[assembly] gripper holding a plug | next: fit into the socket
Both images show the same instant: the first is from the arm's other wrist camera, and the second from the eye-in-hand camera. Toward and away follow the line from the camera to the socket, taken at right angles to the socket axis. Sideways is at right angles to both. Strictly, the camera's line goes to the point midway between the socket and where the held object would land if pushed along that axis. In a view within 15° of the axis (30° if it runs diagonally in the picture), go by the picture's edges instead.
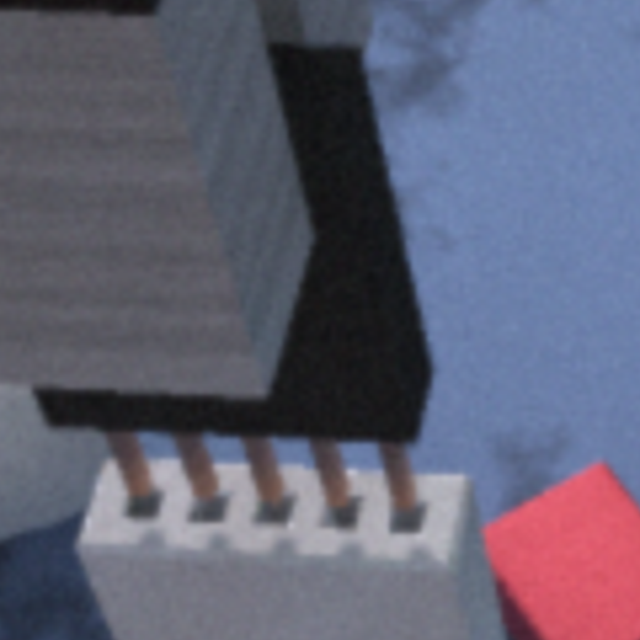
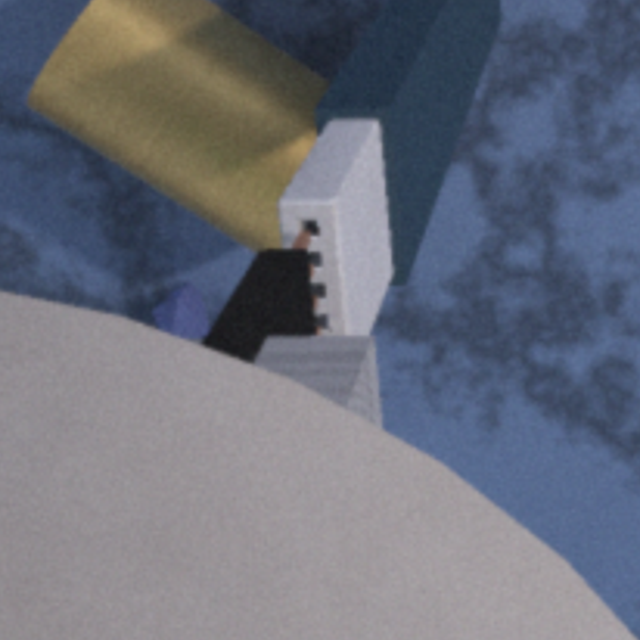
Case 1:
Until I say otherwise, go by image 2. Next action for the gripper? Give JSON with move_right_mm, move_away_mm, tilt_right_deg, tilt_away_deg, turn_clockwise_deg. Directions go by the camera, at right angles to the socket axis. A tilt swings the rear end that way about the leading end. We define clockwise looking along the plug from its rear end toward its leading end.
{"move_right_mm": -0.1, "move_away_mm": -0.1, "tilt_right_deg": 0, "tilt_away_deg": 0, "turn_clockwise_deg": 0}

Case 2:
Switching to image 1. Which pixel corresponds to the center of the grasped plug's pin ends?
(272, 494)

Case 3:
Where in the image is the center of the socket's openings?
(275, 509)

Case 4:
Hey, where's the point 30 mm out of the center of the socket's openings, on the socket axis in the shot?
(152, 113)

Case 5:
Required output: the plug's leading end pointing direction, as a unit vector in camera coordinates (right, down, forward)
[0.04, 0.71, 0.70]

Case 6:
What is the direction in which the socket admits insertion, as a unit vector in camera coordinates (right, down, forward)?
[0.03, 0.71, 0.71]

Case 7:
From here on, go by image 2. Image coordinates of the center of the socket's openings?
(315, 292)

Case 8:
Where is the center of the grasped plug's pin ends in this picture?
(312, 299)

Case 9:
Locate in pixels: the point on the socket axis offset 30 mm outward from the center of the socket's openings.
(234, 457)

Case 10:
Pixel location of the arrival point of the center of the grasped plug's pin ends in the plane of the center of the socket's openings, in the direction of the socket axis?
(315, 293)

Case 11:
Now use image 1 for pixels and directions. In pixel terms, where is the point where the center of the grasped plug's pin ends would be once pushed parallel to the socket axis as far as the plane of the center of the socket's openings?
(277, 510)

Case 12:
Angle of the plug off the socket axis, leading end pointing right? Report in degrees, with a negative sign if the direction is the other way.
0
